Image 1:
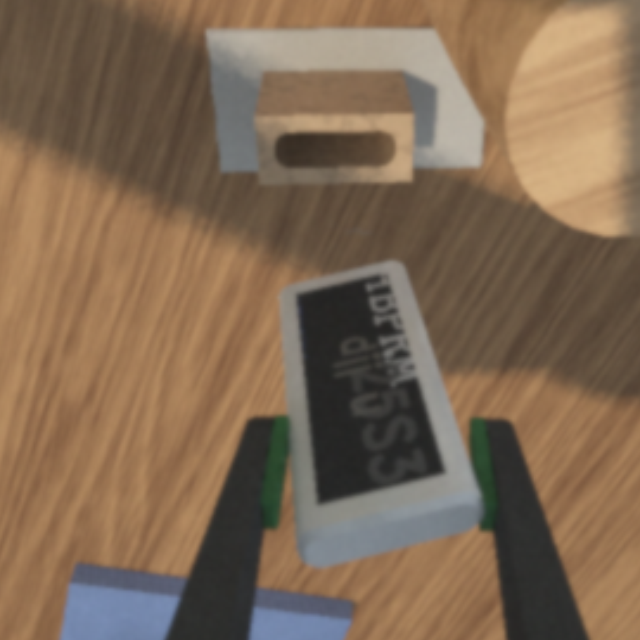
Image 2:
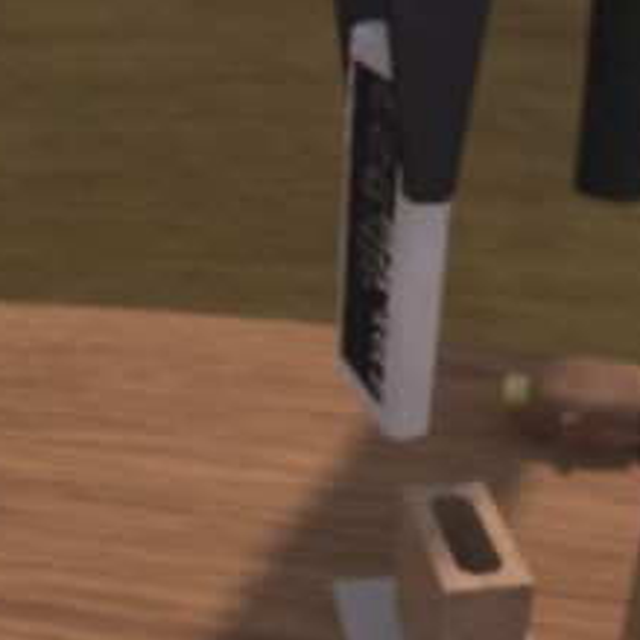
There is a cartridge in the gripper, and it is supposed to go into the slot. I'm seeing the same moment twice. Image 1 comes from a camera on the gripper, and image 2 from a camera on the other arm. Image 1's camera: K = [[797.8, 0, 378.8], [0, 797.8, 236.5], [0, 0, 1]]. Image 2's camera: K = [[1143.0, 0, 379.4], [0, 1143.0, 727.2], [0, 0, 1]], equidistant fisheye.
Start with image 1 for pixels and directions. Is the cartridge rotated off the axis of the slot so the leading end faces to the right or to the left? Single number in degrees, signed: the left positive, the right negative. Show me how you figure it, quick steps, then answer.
Leading end at (342, 285)
50 mm back along its center line: (376, 457)
If it were straight, that would be at (350, 460)
The difference has a component of 27.0 px to the right
At about 6.37 px/mm, that's 27.0 / 6.37 = 4.2 mm
Its rear end leans asin(4.2 / 50) = 5° that way, so its leading end points to the left
=> 5

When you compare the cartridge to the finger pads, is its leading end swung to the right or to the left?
Left

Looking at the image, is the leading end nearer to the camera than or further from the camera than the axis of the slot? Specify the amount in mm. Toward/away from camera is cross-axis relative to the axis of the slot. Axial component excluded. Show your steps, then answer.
Image 1: leading end at (342, 285), slot at (335, 149)
Image 2: leading end at (380, 401), slot at (464, 532)
Let g be the gap along the axis, d the offset away from image 1's camera, and s the offset to the right in image 1
s ≈ 0.5 mm
In image 1 it looks 28.6 mm out along the axis: 0.4 g + 0.92 d = 28.6
In image 2 it looks 21.7 mm out along the axis: 0.83 g - 0.18 d - 0.52 s = 21.7
Solving: g = 30.3 mm, d = 17.9 mm
=> Further, 17.9 mm

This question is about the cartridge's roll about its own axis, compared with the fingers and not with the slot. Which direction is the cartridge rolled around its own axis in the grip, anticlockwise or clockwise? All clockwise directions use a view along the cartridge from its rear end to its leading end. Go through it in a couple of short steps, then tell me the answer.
Across its leading end, its midline runs from (285, 299) to (400, 271)
Square in the fingers, that would run from (283, 290) to (401, 281)
So it's rolled about 11° anticlockwise
=> Anticlockwise

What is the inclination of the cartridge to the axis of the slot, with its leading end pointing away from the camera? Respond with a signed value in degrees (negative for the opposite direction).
0

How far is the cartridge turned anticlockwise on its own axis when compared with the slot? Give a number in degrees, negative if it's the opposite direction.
11
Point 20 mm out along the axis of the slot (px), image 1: (336, 187)
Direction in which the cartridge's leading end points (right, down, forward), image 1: [-0.15, -0.49, 0.86]
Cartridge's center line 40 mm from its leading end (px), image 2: (394, 191)
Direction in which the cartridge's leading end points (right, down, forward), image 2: [-0.06, 0.66, 0.74]
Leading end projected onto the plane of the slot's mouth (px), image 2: (374, 542)
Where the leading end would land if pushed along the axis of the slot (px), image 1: (340, 218)
